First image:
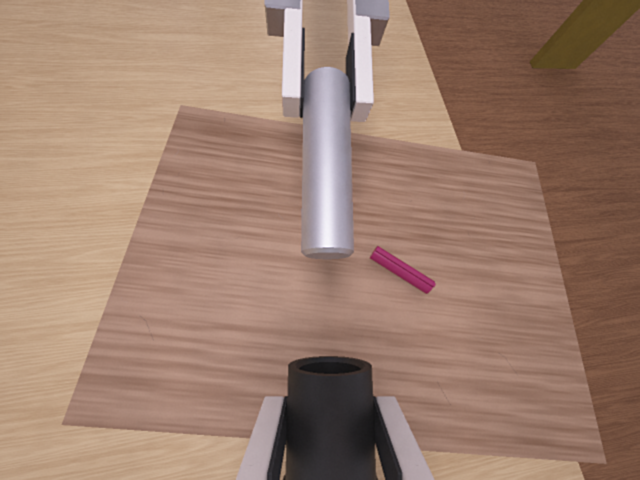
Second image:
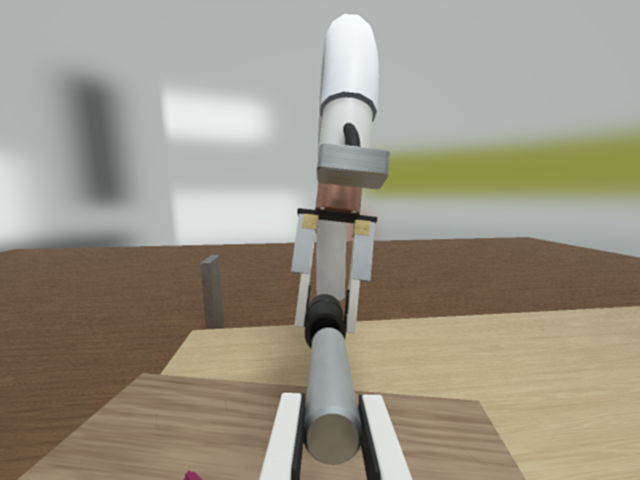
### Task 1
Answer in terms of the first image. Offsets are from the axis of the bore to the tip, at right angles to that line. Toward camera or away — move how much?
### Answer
12.1 mm away from the camera.
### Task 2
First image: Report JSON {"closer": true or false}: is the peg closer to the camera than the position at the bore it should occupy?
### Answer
{"closer": true}
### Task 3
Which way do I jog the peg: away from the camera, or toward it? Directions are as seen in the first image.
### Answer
away
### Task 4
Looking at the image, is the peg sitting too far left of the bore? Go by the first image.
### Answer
Yes
